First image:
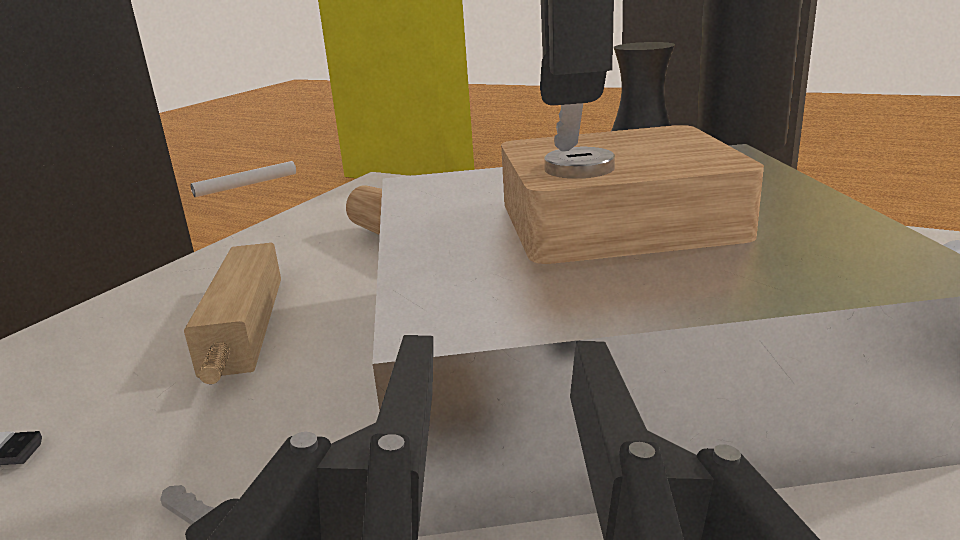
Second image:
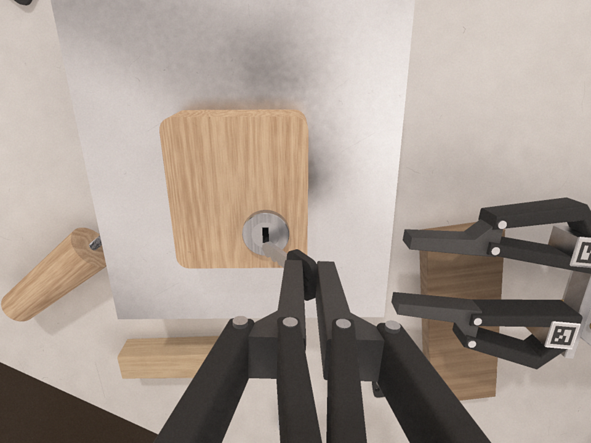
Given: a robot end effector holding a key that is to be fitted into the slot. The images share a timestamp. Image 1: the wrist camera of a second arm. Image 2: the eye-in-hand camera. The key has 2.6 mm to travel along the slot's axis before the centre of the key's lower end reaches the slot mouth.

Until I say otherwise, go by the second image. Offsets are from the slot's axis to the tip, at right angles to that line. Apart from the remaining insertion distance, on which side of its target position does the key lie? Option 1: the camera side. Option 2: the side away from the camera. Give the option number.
2

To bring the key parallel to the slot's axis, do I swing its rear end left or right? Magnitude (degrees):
left, 34°
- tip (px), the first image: (564, 148)
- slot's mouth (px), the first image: (579, 155)
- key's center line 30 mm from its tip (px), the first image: (572, 78)
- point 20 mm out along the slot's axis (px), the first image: (578, 93)
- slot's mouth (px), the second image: (265, 235)
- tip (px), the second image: (264, 246)
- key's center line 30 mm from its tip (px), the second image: (300, 274)
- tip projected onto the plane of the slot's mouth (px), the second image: (264, 244)
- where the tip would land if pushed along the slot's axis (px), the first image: (564, 156)

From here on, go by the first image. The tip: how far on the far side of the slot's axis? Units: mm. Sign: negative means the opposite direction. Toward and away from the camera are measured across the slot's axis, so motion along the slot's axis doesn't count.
-1
